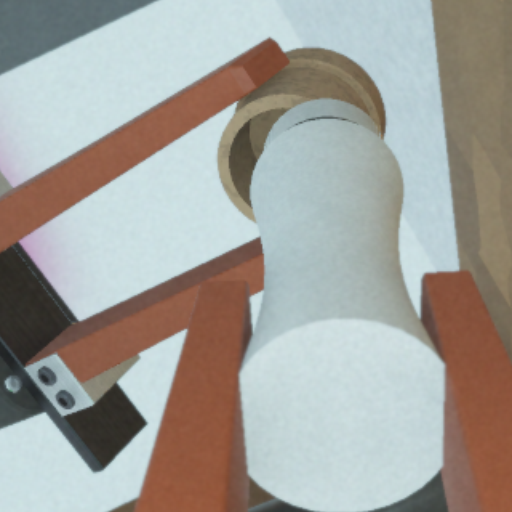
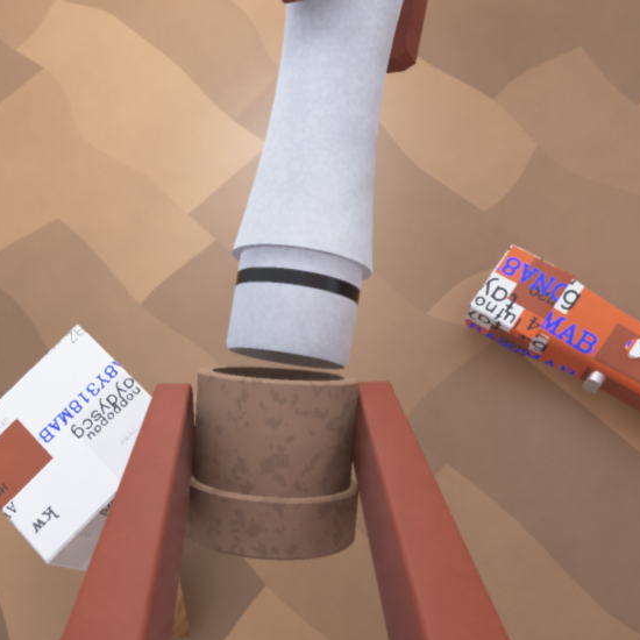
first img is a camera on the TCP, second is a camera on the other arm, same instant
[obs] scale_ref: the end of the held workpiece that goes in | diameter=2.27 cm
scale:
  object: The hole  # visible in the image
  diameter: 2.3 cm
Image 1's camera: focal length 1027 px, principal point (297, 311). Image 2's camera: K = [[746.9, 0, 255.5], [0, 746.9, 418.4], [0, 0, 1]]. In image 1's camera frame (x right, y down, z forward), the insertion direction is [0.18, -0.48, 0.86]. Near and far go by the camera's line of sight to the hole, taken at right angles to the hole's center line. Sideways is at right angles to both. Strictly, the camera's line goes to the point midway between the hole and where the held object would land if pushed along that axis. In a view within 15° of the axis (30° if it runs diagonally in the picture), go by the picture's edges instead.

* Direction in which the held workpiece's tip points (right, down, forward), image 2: [-0.16, 0.99, -0.01]
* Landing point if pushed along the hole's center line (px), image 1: (326, 153)
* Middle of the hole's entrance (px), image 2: (278, 373)

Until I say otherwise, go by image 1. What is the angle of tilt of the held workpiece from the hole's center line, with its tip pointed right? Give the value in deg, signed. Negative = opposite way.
-9.5

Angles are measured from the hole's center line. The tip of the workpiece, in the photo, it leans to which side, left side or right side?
left
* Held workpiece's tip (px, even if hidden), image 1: (324, 157)
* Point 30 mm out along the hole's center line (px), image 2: (289, 195)

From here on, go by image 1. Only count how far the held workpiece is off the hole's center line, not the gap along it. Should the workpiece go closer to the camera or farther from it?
Farther

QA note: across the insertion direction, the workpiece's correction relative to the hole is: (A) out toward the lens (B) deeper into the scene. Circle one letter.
B

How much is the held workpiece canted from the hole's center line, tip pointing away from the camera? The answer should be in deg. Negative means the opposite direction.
5.1
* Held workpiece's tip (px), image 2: (286, 358)

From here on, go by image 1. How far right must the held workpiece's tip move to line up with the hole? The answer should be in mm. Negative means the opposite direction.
-5.2

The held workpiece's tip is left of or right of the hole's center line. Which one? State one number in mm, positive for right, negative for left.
5.2
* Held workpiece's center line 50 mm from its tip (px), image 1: (333, 279)
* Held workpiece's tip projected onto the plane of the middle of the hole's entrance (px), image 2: (285, 370)
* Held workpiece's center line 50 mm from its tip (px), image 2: (329, 91)
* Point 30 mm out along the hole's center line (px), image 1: (252, 233)
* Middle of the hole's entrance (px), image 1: (288, 167)

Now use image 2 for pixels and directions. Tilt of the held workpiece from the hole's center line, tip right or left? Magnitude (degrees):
Left, 5.4 degrees

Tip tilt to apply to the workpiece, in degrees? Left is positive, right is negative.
-5.4°
